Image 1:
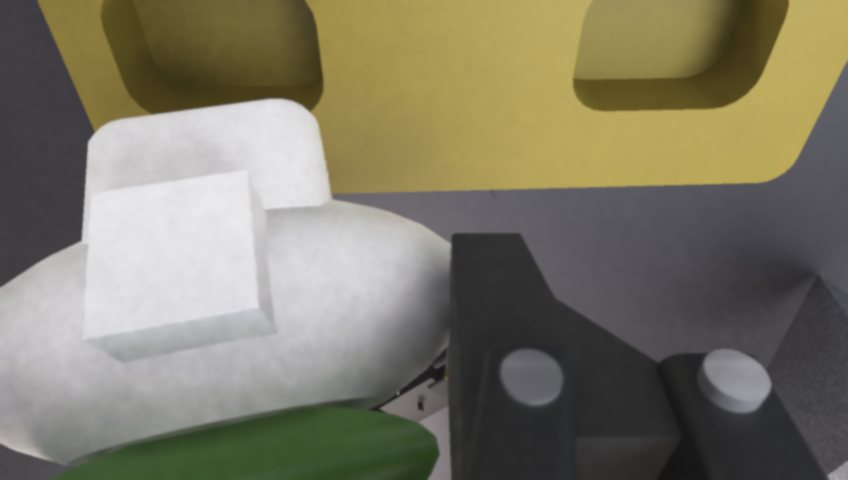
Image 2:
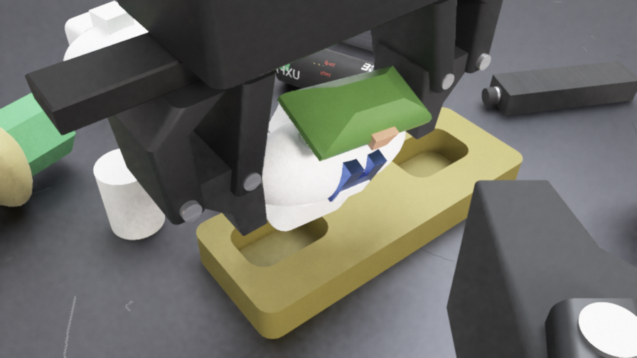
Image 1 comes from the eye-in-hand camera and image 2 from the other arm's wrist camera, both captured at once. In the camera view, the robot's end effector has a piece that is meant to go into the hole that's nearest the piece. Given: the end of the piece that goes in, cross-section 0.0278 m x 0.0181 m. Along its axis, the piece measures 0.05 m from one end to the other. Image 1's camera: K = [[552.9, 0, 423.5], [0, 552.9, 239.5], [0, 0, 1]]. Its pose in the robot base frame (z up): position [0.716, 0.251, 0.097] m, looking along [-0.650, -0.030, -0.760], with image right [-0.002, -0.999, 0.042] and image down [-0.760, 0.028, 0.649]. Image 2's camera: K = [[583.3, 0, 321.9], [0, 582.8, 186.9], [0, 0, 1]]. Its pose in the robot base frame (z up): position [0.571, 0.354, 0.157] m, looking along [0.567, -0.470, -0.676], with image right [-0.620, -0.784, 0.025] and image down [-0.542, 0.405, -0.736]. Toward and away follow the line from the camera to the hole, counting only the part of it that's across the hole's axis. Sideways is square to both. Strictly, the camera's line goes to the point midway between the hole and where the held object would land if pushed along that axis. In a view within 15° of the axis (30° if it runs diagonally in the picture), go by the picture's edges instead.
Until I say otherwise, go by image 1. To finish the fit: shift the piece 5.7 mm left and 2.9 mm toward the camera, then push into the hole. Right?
Not yet. Tilt the piece's back end 22° left and 13° toward the camera, pivoting on its tip. Then make that move, and push it straight in.
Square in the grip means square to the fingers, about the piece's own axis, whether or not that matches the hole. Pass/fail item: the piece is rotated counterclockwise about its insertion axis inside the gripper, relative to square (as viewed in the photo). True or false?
False
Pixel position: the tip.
(217, 151)
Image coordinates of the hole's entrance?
(217, 56)
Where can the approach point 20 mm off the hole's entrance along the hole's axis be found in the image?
(178, 119)
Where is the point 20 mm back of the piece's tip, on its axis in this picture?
(225, 287)
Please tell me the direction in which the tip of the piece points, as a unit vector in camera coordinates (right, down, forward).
[-0.21, -0.88, 0.44]
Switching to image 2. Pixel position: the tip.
(297, 198)
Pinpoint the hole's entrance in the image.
(280, 231)
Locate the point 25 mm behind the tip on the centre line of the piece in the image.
(329, 151)
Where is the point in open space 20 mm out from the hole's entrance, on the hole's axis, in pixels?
(278, 187)
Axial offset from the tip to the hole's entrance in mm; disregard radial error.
18.2 mm
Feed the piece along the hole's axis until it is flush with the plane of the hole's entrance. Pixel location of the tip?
(297, 237)
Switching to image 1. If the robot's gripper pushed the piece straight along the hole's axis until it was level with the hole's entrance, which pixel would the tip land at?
(244, 91)
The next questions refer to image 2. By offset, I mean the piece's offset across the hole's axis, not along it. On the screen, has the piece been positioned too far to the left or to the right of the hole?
It has been positioned too far to the right.
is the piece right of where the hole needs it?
yes
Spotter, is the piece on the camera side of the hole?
Yes
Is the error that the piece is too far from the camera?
No
